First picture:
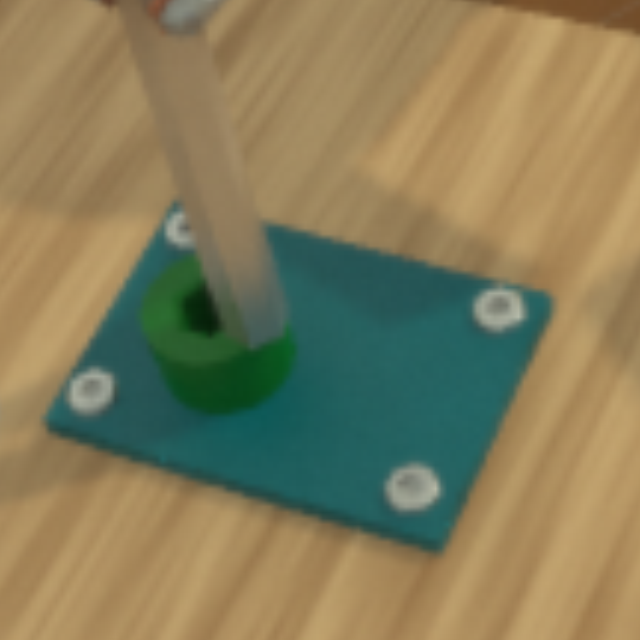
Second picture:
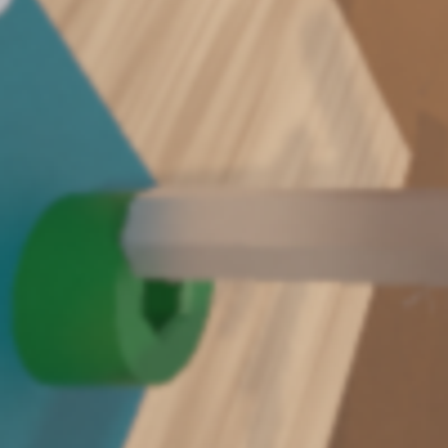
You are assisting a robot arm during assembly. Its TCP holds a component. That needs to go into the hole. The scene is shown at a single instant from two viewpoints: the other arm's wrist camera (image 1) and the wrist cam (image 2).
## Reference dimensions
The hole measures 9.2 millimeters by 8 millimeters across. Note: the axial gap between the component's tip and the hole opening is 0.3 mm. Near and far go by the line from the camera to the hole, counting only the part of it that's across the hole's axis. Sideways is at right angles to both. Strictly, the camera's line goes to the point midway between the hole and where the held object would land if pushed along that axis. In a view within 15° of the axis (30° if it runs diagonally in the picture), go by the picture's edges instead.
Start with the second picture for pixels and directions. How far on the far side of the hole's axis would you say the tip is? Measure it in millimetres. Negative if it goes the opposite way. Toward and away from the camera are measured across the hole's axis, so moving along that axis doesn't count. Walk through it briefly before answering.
The second picture: tip at (143, 231), hole at (168, 285)
The first picture: tip at (257, 324), hole at (208, 305)
Let g be the gap along the axis, d the offset away from the second picture's camera, and s the offset downward in the second picture
s ≈ -5.1 mm
In the second picture it looks -2.9 mm out along the axis: 0.86 g + 0.51 d + 0.01 s = -2.9
In the first picture it looks 5.1 mm across the axis (right is positive): -0.98 d + 0.17 s = 5.1
Solving: g = 0.3 mm, d = -6.1 mm
So: -6.1
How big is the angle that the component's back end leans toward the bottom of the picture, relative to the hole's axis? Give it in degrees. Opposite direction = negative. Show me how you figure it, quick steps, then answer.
Tip at (143, 231)
30 mm back along its center line: (425, 235)
If it were straight, that would be at (427, 223)
The difference has a component of 12.2 px toward the bottom of the picture
At about 11.41 px/mm, that's 12.2 / 11.41 = 1.1 mm
Its back end leans asin(1.1 / 30) = 2° that way, so its tip points toward the top of the picture
So: +2
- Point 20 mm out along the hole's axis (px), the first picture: (171, 207)
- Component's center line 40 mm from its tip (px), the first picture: (188, 105)
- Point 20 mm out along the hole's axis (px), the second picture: (351, 282)
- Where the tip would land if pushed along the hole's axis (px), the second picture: (140, 231)
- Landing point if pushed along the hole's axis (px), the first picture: (258, 325)
